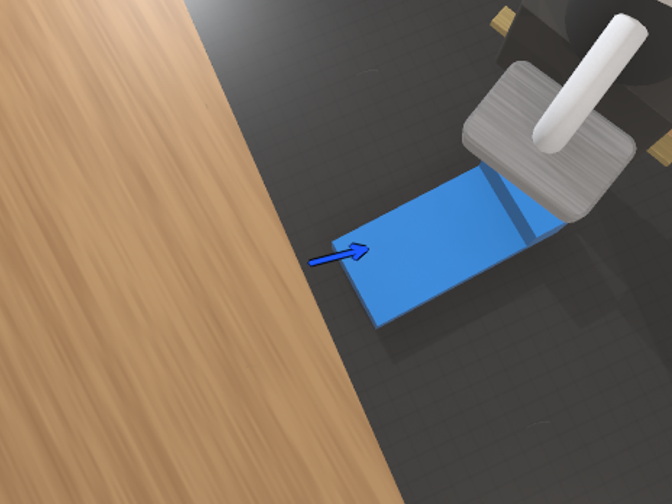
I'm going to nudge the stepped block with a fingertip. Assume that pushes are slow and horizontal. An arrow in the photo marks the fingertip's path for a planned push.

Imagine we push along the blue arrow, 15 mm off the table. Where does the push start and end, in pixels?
From (310, 263) to (364, 249)

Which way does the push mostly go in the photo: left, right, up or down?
right

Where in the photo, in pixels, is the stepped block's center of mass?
(463, 227)

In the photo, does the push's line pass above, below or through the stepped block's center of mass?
Through it

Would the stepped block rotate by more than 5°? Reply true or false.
false
